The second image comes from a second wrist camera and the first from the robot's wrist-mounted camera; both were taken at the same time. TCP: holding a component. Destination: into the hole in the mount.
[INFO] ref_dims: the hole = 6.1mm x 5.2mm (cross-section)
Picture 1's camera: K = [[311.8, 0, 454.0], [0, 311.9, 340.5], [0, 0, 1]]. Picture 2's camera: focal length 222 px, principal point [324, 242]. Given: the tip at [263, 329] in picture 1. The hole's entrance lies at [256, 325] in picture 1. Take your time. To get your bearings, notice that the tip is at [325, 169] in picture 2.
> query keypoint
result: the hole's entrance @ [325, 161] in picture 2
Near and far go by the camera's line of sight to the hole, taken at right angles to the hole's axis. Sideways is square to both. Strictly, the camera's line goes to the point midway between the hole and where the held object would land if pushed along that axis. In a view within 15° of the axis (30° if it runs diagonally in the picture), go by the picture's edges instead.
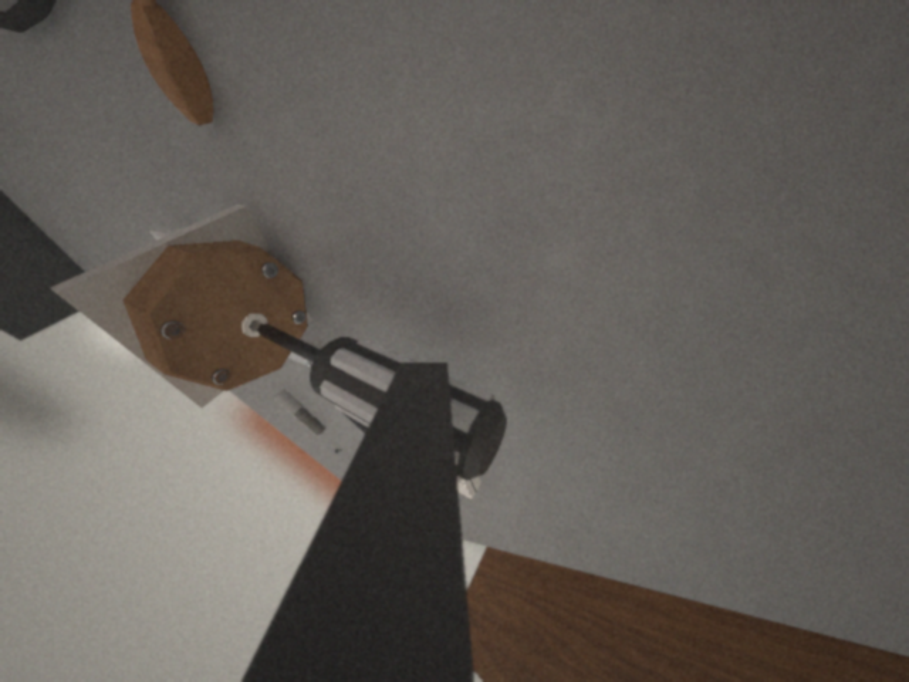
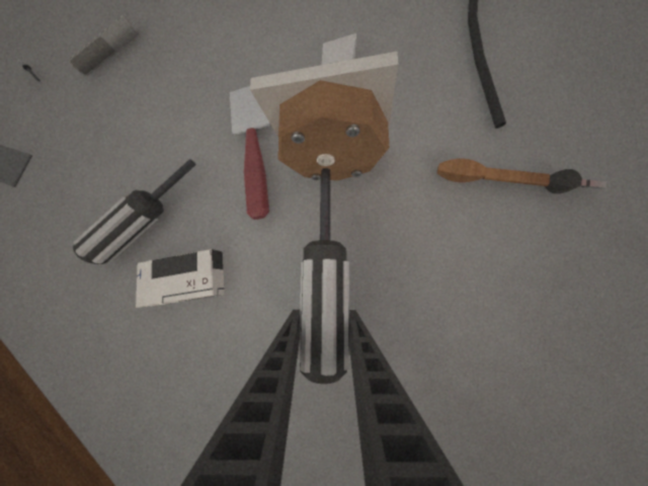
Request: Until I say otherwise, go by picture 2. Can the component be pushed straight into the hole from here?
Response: Yes. It's lined up and straight, so push it straight in.
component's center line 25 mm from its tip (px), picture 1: [301, 348]
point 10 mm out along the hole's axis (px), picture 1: [270, 332]
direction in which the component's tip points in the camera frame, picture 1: [-0.85, -0.31, 0.43]
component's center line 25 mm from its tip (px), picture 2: [325, 212]
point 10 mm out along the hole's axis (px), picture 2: [325, 177]
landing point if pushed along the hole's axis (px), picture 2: [325, 161]
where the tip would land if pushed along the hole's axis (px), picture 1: [256, 325]
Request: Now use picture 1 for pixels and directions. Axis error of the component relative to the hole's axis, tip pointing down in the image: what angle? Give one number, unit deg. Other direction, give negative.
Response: -0.2
